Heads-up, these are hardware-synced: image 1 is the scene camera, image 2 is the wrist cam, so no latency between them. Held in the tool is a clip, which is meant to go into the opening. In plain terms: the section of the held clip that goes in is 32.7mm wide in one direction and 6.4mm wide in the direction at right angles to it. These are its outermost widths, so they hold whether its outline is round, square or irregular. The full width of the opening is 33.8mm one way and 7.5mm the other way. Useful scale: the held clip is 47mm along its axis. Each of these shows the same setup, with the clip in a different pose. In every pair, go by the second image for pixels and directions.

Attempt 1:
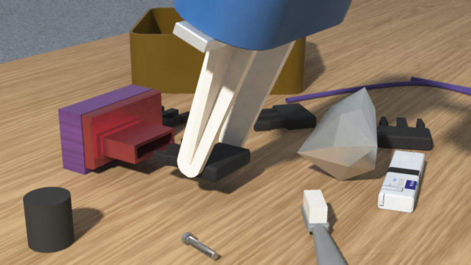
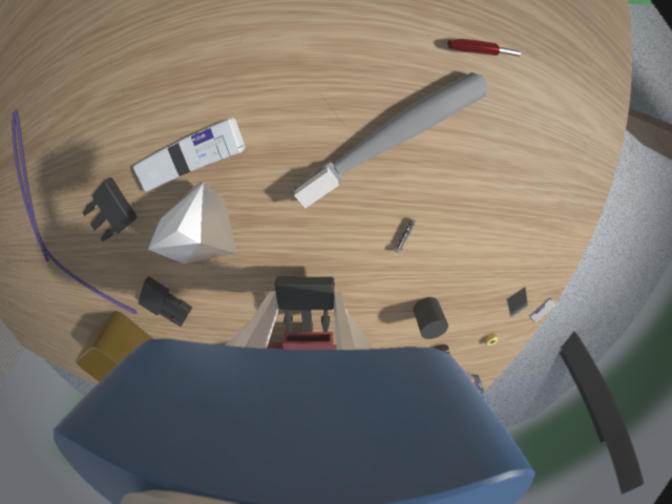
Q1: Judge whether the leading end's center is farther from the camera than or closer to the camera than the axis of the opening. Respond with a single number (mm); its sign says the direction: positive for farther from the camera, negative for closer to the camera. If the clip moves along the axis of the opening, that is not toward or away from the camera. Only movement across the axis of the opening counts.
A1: 0

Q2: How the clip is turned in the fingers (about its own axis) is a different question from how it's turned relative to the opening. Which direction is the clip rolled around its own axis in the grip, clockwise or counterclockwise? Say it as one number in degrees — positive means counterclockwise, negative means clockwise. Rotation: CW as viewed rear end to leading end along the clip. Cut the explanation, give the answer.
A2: 0.0

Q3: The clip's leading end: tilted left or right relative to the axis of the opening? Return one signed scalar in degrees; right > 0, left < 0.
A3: 0.0

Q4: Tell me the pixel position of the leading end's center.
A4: (307, 328)

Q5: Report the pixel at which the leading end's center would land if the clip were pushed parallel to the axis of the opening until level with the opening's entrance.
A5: (308, 337)

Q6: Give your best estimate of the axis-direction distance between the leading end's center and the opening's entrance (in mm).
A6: 11

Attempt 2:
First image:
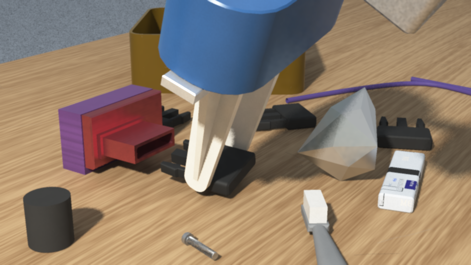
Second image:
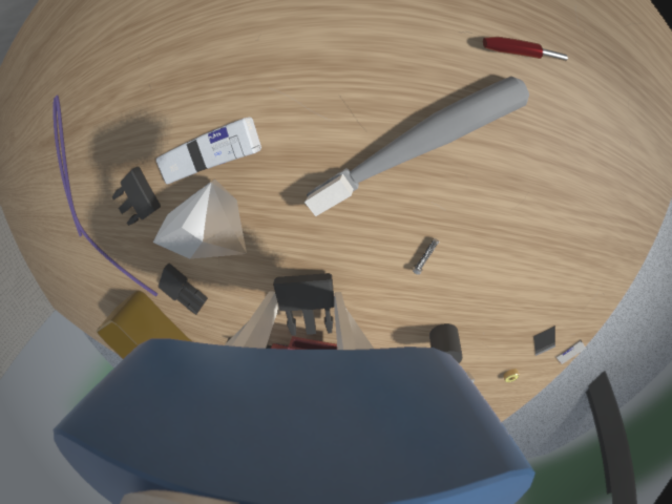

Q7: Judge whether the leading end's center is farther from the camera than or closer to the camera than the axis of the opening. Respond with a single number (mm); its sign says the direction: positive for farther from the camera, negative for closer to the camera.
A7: 5

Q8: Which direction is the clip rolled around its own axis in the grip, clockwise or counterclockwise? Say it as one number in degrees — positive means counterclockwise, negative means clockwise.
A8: -0.3

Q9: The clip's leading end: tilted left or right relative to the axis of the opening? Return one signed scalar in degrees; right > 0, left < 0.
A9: 5.2

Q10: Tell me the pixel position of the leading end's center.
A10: (311, 331)

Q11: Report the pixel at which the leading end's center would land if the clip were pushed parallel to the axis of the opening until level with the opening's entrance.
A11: (312, 341)

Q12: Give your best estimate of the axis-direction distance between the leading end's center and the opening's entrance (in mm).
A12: 12
